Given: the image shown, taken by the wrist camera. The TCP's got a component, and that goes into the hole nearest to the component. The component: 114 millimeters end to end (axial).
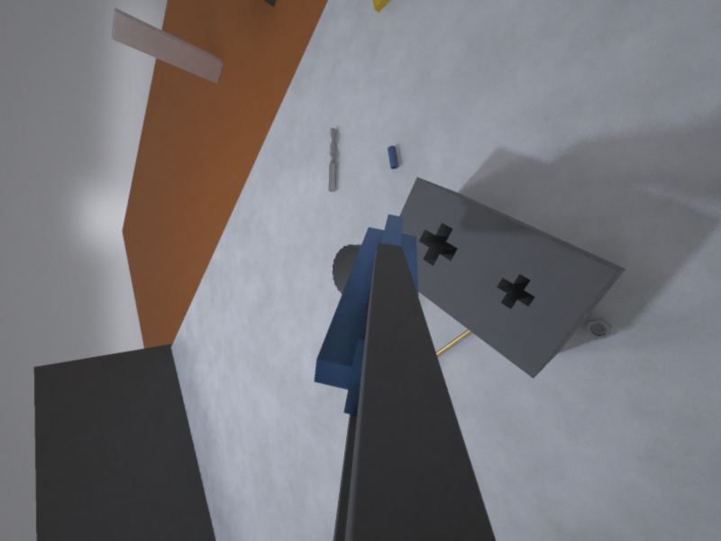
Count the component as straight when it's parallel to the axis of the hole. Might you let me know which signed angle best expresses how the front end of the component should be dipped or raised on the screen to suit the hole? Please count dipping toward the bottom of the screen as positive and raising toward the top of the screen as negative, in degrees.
+21°
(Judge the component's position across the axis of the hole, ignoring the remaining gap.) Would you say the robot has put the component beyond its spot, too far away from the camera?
Yes
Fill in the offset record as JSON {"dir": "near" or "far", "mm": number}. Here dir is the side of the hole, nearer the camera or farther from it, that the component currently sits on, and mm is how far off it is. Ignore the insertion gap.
{"dir": "far", "mm": 2.8}
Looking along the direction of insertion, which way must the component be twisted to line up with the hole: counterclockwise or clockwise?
clockwise
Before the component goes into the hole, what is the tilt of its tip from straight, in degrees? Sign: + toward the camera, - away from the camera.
-36°
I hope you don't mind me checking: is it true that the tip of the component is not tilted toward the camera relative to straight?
Yes
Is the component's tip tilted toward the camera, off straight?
No.
